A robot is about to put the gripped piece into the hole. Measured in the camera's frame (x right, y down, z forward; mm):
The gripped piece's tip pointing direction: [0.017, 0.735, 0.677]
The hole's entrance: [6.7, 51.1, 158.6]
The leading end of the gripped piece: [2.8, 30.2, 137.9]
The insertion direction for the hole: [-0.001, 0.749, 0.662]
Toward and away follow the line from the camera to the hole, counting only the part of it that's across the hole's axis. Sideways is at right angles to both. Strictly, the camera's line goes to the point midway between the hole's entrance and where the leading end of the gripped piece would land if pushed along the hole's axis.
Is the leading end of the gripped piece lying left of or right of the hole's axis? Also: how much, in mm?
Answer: Left, 4 mm
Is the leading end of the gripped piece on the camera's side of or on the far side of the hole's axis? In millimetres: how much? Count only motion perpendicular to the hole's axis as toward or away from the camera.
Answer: Camera's side, 2 mm
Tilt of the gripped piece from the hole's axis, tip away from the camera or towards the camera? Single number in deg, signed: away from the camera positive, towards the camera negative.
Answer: 1
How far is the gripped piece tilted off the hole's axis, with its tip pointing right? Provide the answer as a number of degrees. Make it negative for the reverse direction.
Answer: 1
